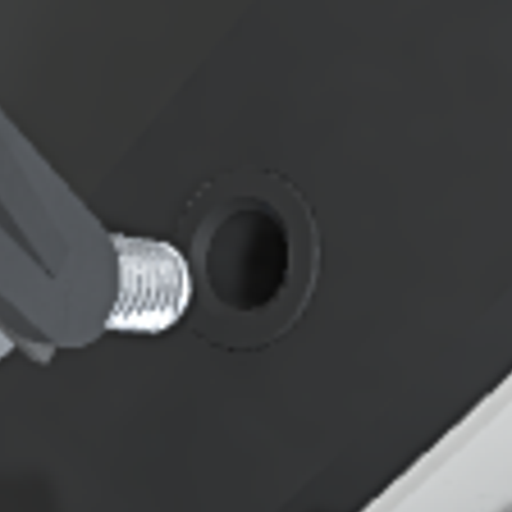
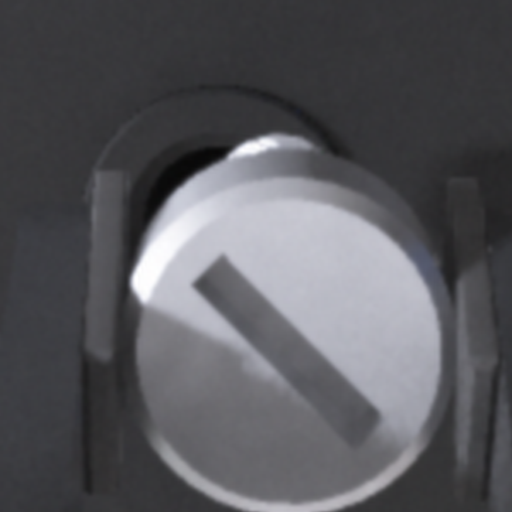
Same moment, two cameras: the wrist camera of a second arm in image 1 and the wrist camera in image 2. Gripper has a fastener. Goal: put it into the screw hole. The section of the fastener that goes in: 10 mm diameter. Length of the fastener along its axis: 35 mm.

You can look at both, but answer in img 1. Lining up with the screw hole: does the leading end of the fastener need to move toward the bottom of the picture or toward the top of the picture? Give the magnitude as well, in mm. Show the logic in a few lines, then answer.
Leading end at (156, 287), screw hole at (239, 258)
Gap along the axis ≈ 8.6 mm
Pushed straight in, it lands at (204, 293)
Its miss has a component of 40.2 px toward the bottom of the picture
Scale that way ≈ 8.88 px/mm
Offset = 40.2 / 8.88 = 4.5 mm
Answer: up, 4.5 mm

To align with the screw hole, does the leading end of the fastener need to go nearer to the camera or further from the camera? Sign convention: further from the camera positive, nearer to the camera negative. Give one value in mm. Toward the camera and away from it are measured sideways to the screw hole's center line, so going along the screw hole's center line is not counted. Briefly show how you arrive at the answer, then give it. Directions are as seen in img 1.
Img 1: leading end at (156, 287), screw hole at (239, 258)
Img 2: leading end at (278, 201), screw hole at (219, 227)
Let g be the gap along the axis, d the offset away from img 1's camera, and s the offset downward in img 1
s ≈ 4.5 mm
In img 1 it looks 8.3 mm out along the axis: 0.6 g + 0.8 d - 0.02 s = 8.3
In img 2 it looks 4.0 mm across the axis (right is positive): 1.0 d - 0.01 s = 4.0
Solving: g = 8.6 mm, d = 4.0 mm
Answer: -4.0
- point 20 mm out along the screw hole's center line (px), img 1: (121, 237)
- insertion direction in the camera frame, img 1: [0.62, 0.12, 0.77]
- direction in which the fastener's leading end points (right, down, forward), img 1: [0.64, 0.11, 0.76]
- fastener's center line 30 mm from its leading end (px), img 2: (287, 325)
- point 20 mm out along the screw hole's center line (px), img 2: (211, 308)
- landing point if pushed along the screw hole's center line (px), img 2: (279, 171)
